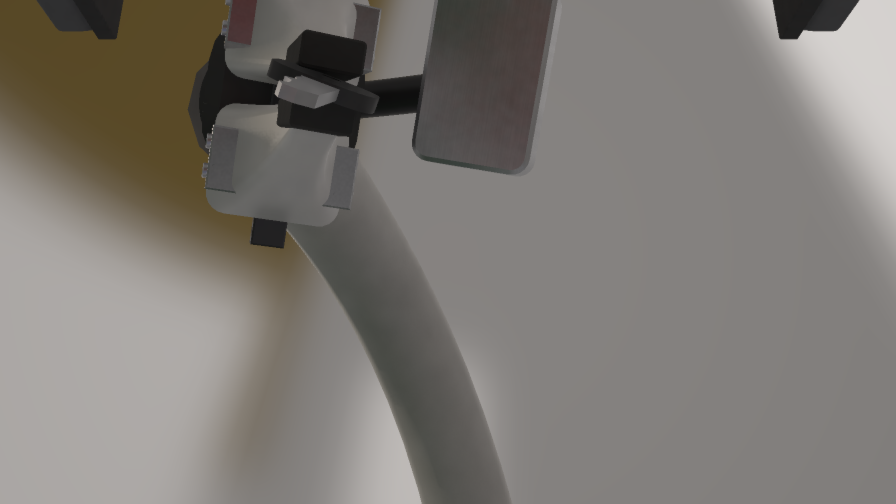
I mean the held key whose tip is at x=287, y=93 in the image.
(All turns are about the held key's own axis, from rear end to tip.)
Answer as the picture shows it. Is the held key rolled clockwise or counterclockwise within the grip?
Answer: clockwise
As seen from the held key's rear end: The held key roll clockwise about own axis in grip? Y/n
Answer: no
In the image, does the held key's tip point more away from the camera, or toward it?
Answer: toward
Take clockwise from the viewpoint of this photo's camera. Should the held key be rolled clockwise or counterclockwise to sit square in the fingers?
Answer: counterclockwise
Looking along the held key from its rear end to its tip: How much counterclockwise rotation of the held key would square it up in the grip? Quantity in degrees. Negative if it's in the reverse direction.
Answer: -11.1
